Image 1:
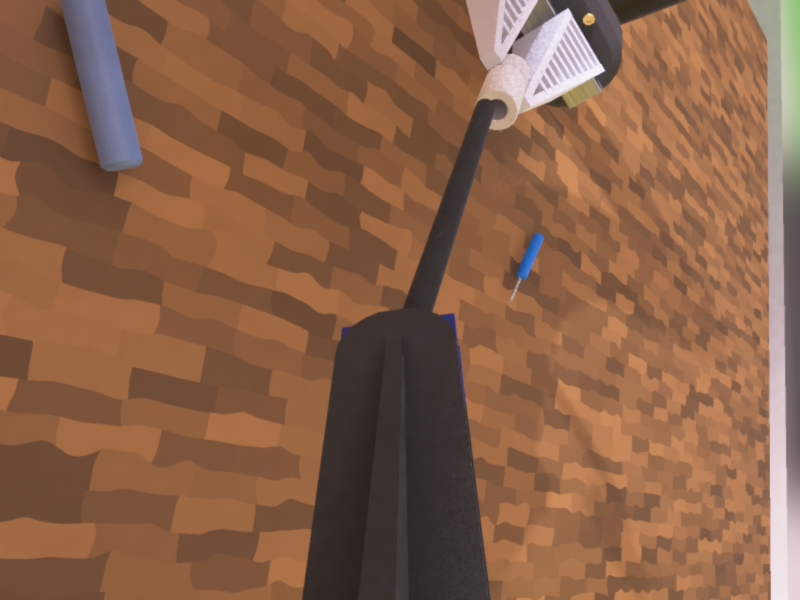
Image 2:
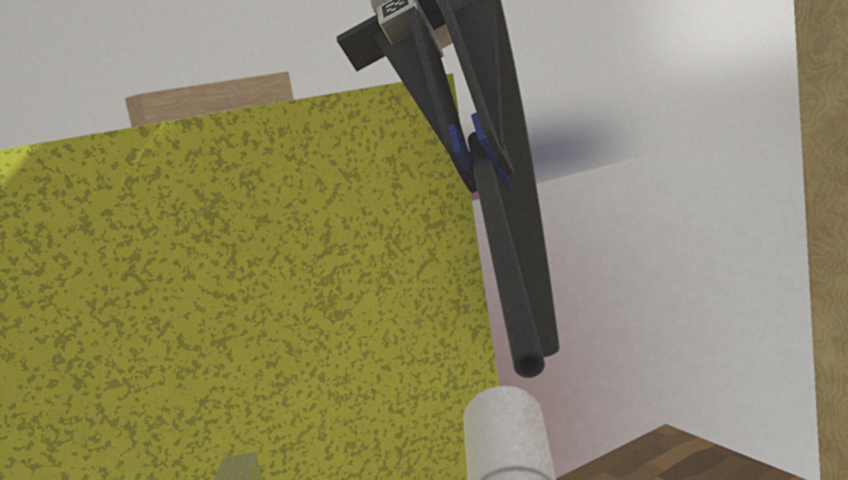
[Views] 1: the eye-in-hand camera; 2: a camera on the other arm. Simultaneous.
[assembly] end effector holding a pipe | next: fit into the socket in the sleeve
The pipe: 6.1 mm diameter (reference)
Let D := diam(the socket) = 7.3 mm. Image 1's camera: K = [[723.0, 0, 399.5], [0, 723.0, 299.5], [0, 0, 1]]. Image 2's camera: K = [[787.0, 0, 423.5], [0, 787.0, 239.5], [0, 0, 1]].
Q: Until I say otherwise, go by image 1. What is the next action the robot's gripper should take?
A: Shift the pipe 3.5 mm right and 5.7 mm away from the camera. Then guide it straight in.
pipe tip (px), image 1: (485, 107)
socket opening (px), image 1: (496, 110)
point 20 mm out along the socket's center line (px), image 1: (486, 138)
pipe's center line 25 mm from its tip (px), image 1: (472, 146)
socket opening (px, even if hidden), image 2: (502, 416)
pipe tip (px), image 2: (529, 365)
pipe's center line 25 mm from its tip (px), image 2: (513, 299)
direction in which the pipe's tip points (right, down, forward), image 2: [0.02, 0.45, -0.89]
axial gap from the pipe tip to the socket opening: 12.6 mm
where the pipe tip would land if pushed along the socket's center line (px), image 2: (537, 406)
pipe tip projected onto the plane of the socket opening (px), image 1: (491, 91)
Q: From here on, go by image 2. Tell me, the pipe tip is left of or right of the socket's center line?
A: right
